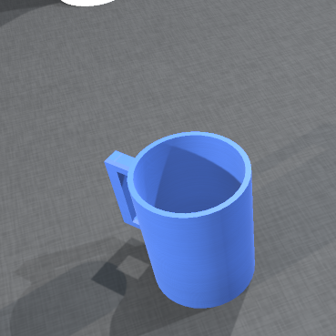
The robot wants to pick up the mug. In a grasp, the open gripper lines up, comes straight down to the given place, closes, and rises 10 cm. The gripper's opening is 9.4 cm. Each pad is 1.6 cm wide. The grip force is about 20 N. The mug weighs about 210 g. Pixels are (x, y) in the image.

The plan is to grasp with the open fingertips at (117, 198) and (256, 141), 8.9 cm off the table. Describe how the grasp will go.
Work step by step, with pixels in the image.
Way in: clear.
The fingers overlap it by 0.5 cm from their tips.
Width at the pads: 7.2 cm
Once gripped, the pads press on it head-on.
Weight: about 210 g
Center of mass: (191, 226), 0.3 cm horizontally from the middle of where it's gripped
The pads can hold that.
Answer: It's held firmly, and lifts cleanly.
